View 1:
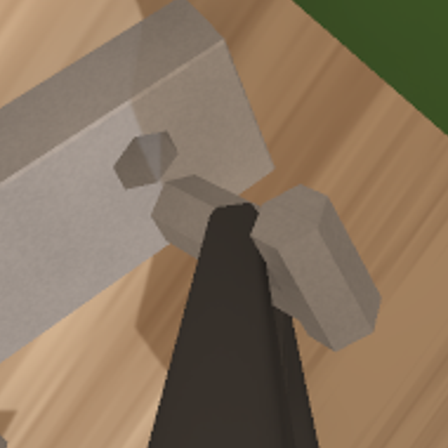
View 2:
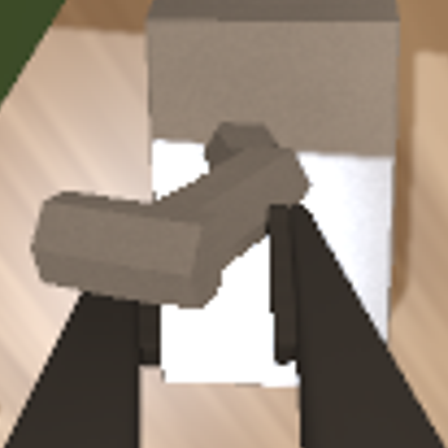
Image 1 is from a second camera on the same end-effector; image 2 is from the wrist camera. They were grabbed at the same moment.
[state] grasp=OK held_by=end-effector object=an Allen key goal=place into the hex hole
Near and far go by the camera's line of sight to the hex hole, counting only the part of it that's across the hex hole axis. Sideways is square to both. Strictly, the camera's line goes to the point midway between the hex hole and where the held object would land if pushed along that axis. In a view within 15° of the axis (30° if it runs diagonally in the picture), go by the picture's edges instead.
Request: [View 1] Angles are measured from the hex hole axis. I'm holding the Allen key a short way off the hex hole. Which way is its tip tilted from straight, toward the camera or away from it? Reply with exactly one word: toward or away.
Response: away

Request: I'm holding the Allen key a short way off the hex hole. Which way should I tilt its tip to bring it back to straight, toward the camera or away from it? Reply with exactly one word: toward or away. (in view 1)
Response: toward

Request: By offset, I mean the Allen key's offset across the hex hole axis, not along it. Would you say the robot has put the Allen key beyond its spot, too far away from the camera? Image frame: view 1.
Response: Yes

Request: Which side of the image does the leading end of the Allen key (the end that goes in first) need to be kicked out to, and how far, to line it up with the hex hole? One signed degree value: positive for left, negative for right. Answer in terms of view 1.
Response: -15°

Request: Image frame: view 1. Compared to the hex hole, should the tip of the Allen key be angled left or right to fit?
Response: Right.

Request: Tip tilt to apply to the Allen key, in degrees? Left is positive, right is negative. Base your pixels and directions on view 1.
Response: -15°
